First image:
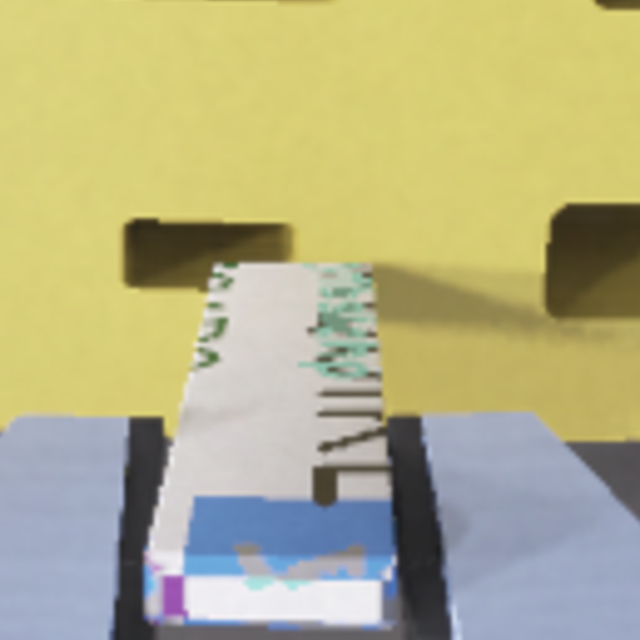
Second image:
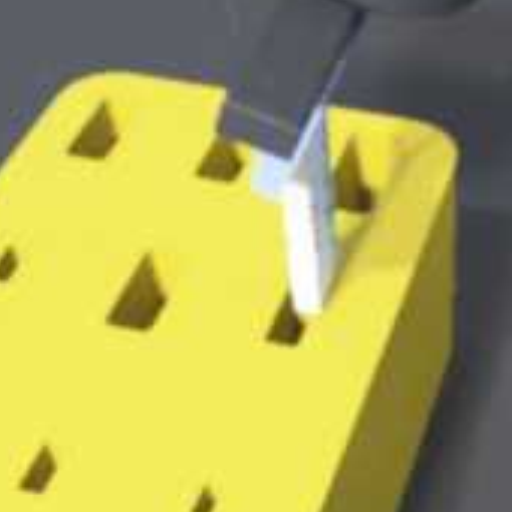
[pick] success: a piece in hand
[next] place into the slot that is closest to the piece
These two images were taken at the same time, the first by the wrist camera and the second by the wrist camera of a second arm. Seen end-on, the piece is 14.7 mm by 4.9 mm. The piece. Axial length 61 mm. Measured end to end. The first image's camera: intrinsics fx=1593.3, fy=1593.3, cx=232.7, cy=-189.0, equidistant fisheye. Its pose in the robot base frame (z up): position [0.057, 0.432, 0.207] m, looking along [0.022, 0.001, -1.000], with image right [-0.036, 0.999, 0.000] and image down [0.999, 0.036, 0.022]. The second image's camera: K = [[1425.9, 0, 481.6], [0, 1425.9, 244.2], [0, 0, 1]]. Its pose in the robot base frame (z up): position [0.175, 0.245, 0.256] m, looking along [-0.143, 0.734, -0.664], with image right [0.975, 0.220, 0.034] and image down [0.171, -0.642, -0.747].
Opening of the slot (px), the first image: (210, 256)
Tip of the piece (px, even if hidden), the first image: (293, 284)
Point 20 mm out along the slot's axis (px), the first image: (206, 327)
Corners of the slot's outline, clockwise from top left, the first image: (121, 217), (301, 224), (297, 294), (120, 288)
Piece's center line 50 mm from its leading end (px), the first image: (276, 516)
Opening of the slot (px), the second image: (293, 315)
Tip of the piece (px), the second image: (317, 287)
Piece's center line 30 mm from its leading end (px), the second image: (307, 175)
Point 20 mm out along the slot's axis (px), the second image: (288, 237)
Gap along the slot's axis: 0.1 cm
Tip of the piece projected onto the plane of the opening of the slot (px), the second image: (318, 289)
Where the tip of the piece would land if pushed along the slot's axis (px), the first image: (293, 283)
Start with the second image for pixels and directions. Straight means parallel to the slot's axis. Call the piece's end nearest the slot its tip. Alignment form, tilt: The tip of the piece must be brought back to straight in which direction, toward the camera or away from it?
The tip must be brought back 3° toward the camera.
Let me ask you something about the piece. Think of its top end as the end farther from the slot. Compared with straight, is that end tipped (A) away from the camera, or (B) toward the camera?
B
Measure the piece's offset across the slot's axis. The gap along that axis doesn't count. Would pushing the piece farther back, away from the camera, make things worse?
Yes
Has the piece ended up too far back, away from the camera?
Yes
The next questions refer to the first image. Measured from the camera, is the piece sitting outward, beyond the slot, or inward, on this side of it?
Outward
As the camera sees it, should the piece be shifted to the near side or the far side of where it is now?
the near side
